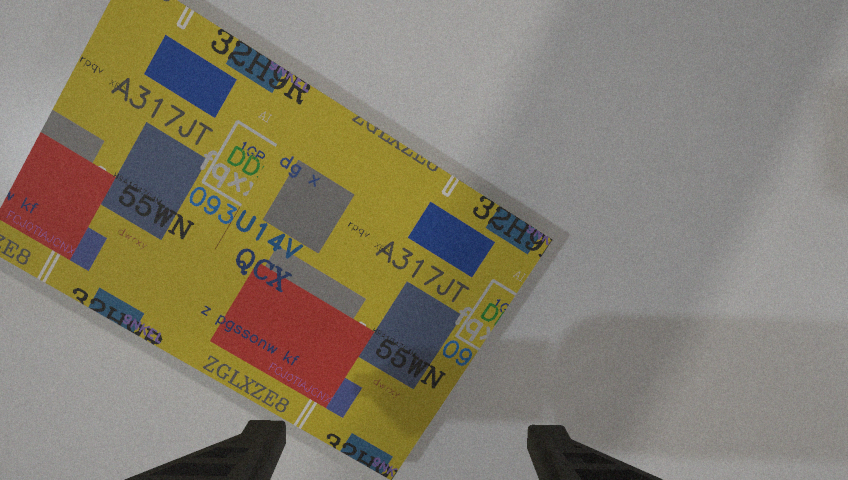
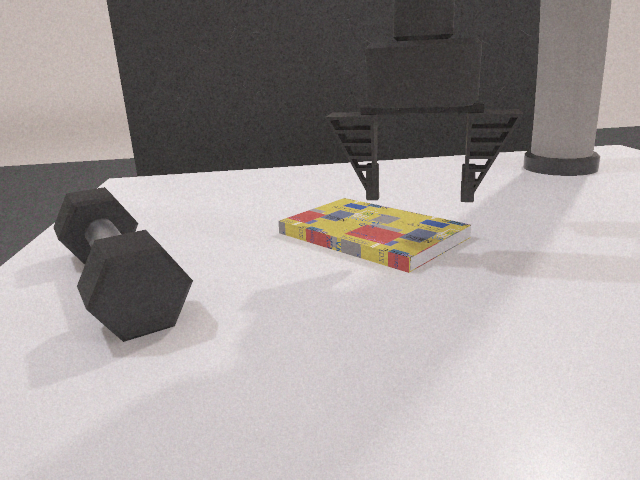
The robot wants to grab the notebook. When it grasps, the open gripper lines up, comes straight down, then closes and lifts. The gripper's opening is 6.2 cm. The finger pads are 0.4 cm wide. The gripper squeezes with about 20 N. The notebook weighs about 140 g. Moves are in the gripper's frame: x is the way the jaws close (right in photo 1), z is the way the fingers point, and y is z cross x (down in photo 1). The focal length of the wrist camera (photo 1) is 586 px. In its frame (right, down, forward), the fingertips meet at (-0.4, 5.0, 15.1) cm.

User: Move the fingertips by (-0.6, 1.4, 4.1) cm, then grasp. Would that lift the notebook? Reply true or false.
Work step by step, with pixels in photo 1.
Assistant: Open fingertips: (295, 413) and (483, 417)
Their height above the table: 0.6 cm
Way in: a finger hits the notebook at (289, 413).
Answer: false
